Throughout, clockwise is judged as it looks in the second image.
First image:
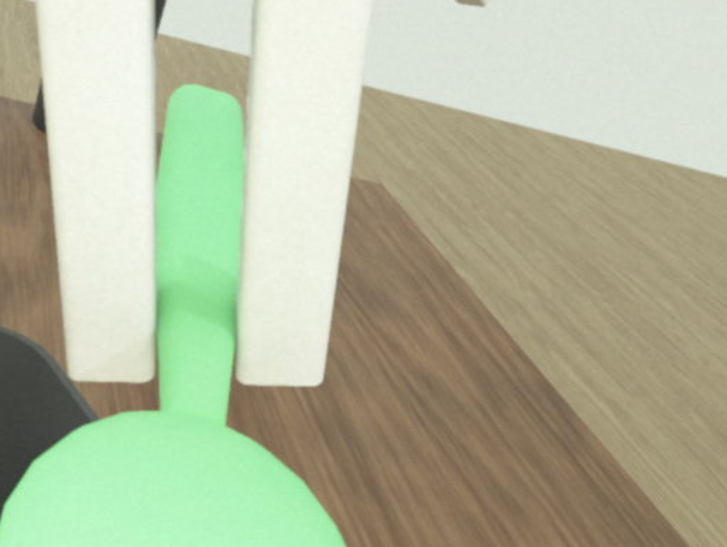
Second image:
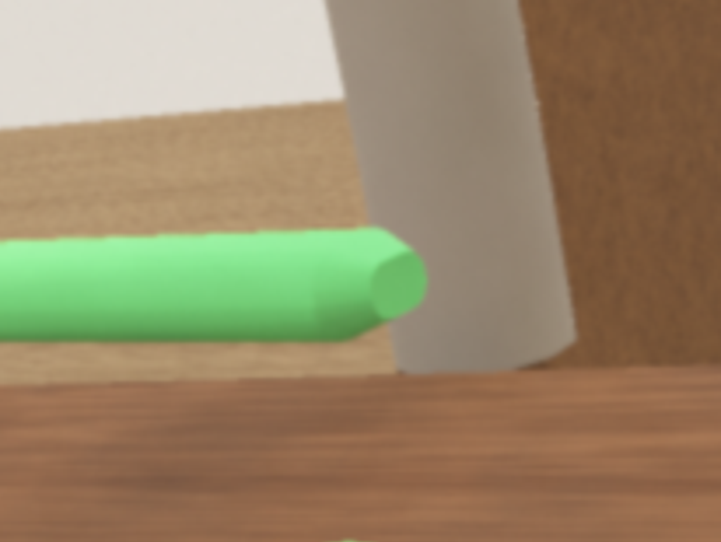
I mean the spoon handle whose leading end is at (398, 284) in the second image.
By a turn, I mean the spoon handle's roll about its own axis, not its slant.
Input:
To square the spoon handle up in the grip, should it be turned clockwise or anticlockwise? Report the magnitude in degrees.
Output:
15° clockwise
